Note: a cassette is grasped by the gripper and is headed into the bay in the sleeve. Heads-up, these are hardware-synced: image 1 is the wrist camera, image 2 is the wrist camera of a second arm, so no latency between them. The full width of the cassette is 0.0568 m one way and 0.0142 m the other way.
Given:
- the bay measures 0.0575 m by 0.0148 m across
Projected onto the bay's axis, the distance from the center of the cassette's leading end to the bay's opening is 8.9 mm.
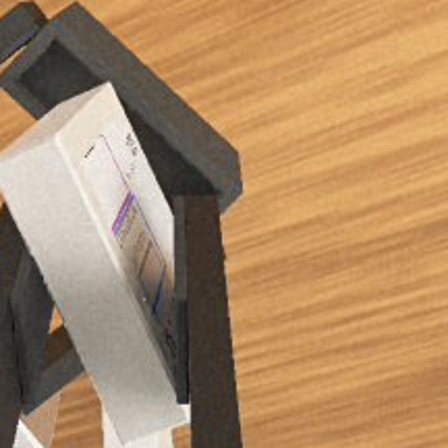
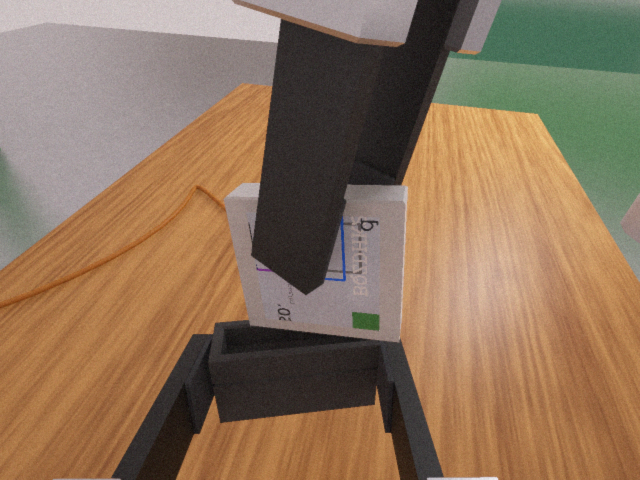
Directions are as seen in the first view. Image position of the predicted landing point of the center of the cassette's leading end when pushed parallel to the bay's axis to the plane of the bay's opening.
(137, 184)
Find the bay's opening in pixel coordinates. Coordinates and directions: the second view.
(294, 333)
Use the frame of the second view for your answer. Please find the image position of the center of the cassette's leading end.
(325, 322)
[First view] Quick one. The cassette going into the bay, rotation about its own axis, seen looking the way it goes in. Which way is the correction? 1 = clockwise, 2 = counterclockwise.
2
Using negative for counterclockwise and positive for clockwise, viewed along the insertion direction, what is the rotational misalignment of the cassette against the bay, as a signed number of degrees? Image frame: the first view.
+22°
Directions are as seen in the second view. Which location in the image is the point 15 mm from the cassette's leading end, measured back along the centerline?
(323, 290)
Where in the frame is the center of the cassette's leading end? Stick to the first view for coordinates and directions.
(133, 197)
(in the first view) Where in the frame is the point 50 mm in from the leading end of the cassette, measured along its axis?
(93, 285)
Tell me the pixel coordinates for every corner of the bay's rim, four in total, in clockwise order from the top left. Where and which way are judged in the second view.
(223, 327), (359, 315), (367, 338), (220, 353)
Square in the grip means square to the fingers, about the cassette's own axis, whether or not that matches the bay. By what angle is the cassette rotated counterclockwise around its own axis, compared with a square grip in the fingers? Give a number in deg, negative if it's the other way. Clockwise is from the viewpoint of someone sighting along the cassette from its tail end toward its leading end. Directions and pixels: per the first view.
24
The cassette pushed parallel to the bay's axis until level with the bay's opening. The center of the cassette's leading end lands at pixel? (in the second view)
(325, 340)
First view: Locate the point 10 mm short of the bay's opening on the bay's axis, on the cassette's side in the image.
(113, 149)
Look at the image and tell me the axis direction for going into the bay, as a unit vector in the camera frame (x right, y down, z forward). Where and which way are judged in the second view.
[0.00, 0.87, 0.48]
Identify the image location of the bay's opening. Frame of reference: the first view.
(118, 137)
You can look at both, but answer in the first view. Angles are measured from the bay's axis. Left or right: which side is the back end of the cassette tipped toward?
Left
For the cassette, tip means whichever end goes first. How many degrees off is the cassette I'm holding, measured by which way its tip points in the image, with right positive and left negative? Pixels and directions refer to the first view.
3°
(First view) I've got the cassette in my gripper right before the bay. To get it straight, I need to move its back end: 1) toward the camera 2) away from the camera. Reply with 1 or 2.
2
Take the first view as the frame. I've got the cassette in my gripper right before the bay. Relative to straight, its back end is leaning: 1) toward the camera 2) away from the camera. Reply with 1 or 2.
1
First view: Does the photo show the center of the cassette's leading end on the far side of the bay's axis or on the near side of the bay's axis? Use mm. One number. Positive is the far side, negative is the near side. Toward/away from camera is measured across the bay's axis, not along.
10
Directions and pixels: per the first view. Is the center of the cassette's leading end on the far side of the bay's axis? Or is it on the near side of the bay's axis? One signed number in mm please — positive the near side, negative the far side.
-10
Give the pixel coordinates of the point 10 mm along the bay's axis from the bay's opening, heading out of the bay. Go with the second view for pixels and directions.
(293, 313)
